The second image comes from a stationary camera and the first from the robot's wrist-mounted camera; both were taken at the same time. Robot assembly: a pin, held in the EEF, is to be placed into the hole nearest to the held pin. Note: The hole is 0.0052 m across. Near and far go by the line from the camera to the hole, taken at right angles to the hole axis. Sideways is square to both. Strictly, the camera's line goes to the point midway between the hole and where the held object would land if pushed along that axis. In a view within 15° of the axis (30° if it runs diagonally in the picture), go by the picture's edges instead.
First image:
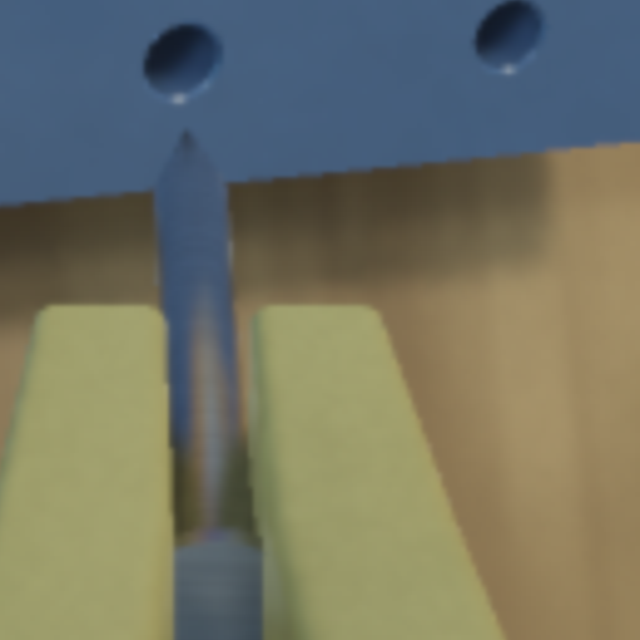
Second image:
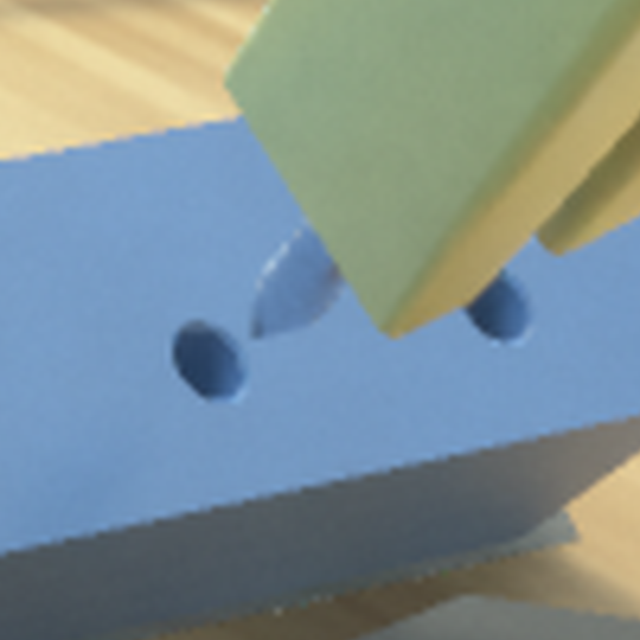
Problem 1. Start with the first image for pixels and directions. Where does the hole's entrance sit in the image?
(182, 62)
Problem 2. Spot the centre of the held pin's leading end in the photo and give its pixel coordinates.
(187, 134)
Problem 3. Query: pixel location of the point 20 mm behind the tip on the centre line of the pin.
(198, 322)
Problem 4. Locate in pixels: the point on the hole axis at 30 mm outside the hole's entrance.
(399, 317)
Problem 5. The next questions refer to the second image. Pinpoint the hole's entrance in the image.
(211, 362)
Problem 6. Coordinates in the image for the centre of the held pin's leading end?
(257, 334)
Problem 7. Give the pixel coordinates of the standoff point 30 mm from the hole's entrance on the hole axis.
(520, 114)
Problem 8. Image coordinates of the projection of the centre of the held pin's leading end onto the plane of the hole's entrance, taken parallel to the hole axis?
(192, 386)
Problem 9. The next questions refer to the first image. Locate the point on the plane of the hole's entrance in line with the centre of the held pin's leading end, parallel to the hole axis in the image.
(146, 83)
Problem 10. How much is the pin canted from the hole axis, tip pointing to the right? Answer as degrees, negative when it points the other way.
18
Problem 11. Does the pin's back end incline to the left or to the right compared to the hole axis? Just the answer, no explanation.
Left
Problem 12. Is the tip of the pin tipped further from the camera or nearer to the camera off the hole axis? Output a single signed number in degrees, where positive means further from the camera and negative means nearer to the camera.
13
